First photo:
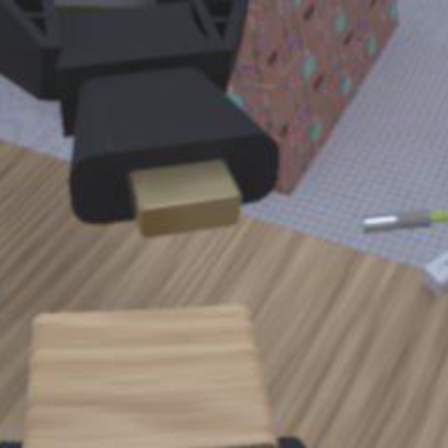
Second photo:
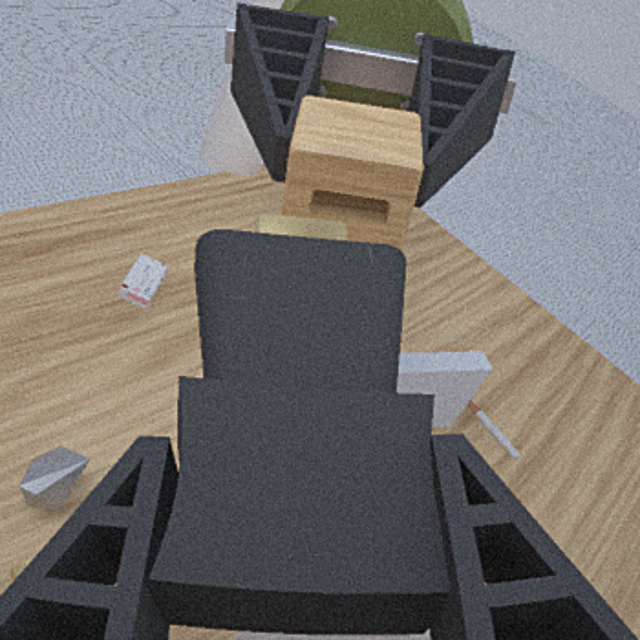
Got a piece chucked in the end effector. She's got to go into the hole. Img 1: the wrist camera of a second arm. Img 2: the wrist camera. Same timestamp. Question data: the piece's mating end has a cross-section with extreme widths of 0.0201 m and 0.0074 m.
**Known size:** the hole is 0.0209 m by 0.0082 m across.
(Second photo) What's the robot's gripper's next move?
Tilt the piece's tail end 7° left, pivoting on its leading end. Shift the piece 11.2 mm right and 11.7 mm away from the camera. Then slide it straight in.
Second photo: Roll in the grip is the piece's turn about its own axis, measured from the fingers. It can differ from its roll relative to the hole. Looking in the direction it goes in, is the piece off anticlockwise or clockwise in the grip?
clockwise
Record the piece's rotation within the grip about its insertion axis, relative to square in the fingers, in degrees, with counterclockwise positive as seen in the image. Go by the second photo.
-8°
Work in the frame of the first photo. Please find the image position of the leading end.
(191, 217)
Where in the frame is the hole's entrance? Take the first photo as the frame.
(139, 369)
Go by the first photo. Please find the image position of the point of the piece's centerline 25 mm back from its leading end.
(164, 149)
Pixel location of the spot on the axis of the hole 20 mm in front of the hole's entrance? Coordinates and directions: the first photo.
(134, 289)
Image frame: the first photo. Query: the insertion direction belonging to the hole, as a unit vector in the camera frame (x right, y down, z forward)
[0.02, 0.54, -0.84]
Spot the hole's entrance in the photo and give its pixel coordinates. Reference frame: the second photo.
(349, 207)
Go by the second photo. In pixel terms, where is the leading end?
(299, 229)
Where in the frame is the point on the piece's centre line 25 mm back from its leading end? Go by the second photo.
(300, 311)
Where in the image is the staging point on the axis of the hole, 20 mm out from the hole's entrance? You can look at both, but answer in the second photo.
(344, 256)
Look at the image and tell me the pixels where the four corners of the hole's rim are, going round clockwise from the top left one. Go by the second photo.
(312, 188), (391, 201), (386, 225), (308, 213)
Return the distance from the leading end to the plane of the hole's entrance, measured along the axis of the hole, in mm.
27.2
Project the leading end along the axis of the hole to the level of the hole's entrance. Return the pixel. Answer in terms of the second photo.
(312, 164)
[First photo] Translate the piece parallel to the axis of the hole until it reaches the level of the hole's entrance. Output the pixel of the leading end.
(208, 321)
